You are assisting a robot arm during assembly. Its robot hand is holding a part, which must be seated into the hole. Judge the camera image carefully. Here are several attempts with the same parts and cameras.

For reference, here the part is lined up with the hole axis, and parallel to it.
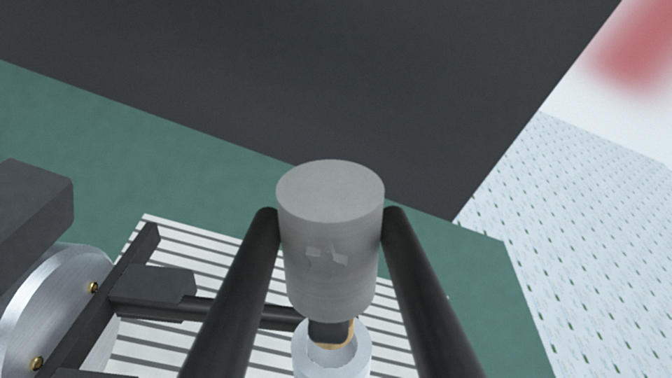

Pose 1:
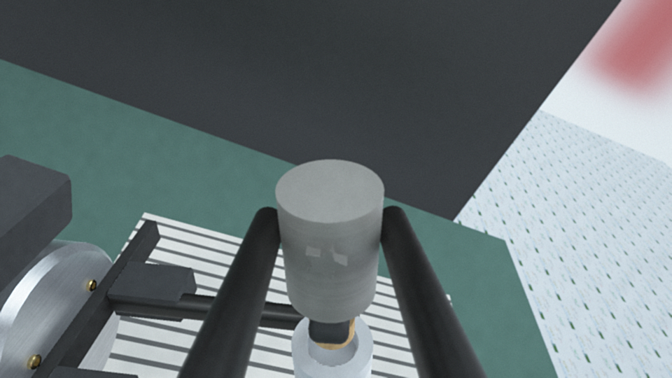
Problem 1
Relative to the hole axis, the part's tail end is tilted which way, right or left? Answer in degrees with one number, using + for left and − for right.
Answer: 0.2

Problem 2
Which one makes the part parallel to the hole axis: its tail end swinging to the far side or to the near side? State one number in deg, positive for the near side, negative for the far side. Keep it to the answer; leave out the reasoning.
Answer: 0.0

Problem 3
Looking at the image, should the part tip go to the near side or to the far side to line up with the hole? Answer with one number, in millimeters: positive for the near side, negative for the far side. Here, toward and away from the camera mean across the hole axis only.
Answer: 0

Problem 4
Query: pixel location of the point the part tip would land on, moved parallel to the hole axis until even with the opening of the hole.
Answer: (332,340)

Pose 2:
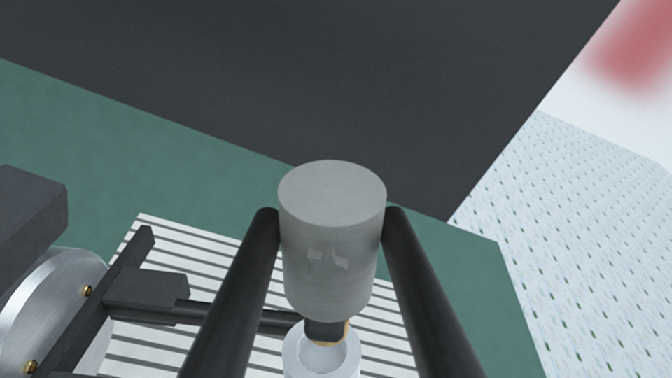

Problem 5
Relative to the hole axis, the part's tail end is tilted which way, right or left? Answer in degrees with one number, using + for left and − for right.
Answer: -1.6

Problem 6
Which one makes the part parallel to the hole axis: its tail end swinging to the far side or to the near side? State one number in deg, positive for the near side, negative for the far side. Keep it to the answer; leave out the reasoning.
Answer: -1.4

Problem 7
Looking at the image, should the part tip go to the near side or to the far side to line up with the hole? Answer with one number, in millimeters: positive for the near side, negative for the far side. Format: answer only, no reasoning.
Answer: 1

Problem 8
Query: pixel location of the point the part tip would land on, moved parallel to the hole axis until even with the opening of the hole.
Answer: (326,346)

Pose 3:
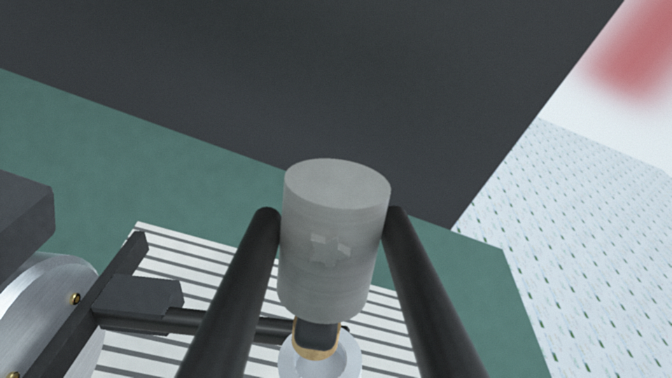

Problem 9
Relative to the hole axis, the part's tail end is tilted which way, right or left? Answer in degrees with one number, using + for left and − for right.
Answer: -7.6

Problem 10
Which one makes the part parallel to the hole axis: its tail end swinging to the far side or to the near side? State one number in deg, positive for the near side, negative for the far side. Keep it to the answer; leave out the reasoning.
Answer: 5.7

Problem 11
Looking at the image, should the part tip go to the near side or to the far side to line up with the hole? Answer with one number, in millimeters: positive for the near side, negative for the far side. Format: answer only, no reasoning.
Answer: 1

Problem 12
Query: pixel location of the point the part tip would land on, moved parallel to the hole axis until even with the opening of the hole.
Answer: (315,357)

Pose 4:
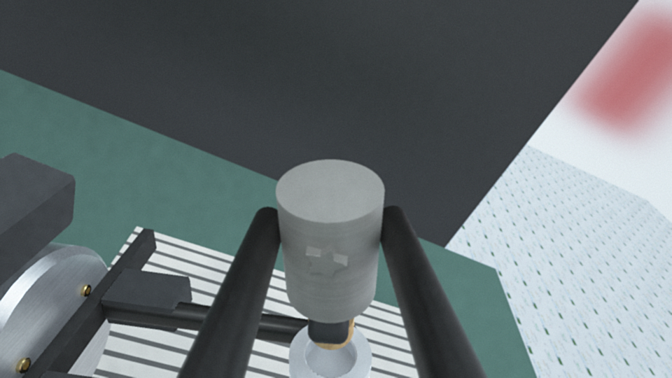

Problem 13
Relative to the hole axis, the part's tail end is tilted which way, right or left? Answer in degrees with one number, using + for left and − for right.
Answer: 2.2

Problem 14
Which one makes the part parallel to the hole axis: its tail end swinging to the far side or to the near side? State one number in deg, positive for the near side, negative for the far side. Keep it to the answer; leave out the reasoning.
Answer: -4.0

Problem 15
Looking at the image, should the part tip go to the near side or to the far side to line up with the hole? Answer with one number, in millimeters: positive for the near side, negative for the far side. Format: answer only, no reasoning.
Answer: 3

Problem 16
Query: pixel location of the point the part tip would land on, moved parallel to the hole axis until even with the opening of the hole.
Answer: (330,345)

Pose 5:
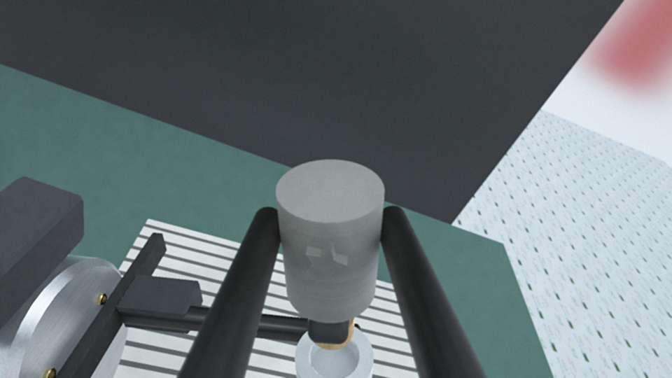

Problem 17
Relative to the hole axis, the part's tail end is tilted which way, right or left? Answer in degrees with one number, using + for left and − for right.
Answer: -0.1

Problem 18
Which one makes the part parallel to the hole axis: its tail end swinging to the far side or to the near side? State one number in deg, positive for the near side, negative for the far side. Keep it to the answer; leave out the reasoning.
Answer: 0.3

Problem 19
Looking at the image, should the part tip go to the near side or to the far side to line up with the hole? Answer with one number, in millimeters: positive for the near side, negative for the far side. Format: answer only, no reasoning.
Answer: 0

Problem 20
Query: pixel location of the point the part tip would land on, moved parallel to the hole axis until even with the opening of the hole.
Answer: (331,355)

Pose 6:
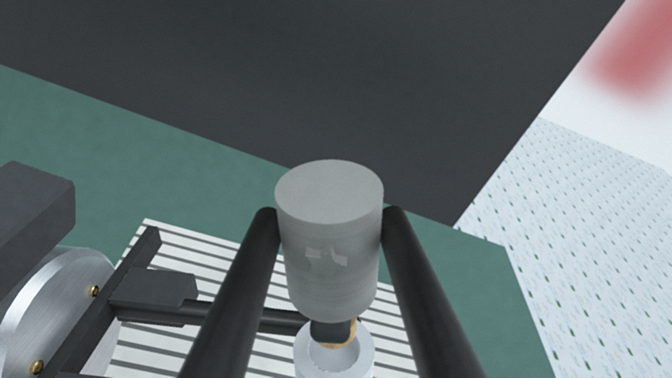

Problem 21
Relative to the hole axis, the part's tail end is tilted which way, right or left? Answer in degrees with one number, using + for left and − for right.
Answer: 1.1

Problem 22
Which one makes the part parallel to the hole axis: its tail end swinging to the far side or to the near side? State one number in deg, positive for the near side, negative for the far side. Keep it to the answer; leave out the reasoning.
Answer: -1.4

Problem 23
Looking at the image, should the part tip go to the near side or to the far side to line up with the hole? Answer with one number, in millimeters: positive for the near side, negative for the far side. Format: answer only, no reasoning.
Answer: 2

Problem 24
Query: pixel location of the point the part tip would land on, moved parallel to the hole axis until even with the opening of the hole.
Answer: (333,343)

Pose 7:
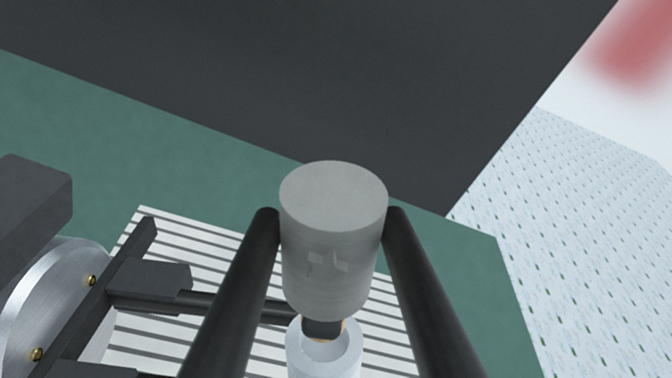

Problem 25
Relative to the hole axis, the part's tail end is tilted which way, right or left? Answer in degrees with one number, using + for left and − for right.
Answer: -2.6

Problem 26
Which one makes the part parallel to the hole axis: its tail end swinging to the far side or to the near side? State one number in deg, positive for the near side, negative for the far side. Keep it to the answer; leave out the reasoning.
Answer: -3.0

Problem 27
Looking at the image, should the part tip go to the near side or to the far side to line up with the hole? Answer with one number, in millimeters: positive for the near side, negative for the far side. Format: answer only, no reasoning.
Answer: 0

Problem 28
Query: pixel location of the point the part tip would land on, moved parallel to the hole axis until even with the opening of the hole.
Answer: (322,339)
